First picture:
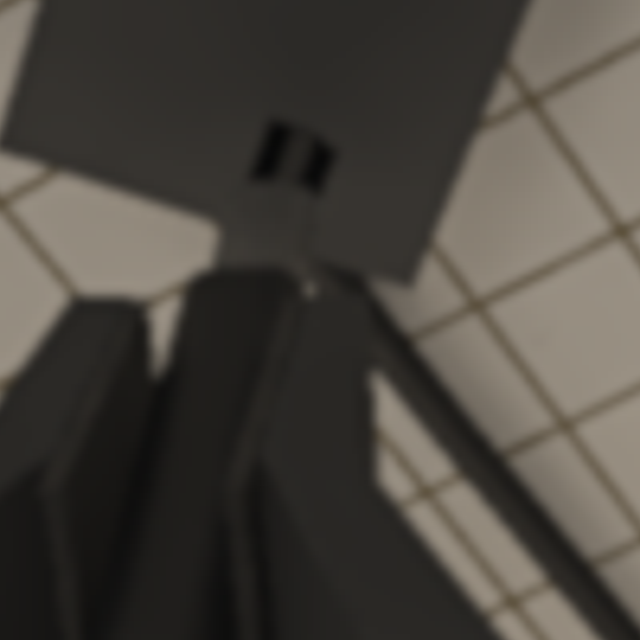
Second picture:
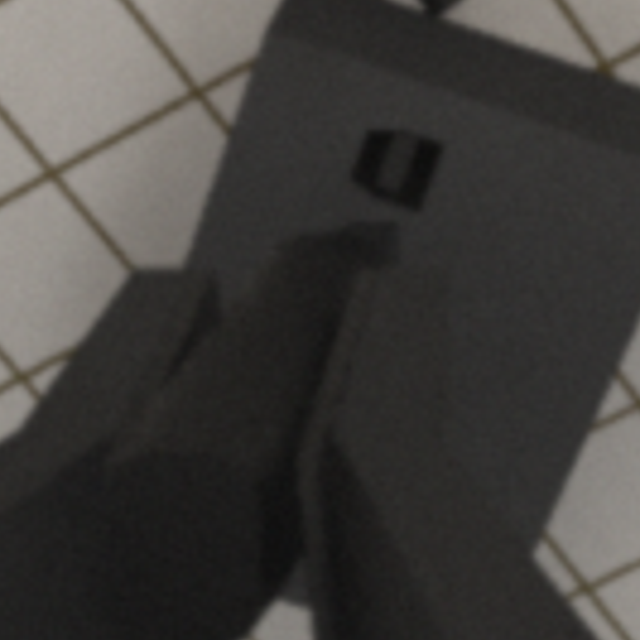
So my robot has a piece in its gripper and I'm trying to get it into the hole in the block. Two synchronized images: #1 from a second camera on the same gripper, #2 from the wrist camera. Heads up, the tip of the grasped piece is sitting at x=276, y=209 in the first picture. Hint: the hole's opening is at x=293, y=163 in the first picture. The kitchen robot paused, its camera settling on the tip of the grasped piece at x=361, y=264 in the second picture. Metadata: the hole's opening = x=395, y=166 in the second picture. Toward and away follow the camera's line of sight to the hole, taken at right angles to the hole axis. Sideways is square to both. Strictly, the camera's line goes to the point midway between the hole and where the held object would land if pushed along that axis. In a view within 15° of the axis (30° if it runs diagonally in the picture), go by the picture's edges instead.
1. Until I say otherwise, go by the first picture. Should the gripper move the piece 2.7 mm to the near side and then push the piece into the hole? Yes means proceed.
No. That move goes the wrong way. Swing the piece's rear end 6.1° left and 14.3° to the near side, pivoting on its leading end. Turn it 21.7° clockwise, as seen from its rear end. Move the piece 2.7 mm to the far side. Then slide it straight in.
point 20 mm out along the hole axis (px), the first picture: x=248, y=282
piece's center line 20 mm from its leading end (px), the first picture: x=234, y=394
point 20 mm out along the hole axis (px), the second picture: x=353, y=293
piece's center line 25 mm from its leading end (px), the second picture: x=289, y=380
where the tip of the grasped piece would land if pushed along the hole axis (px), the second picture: x=386, y=188
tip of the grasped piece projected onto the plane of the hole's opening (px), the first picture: x=302, y=141
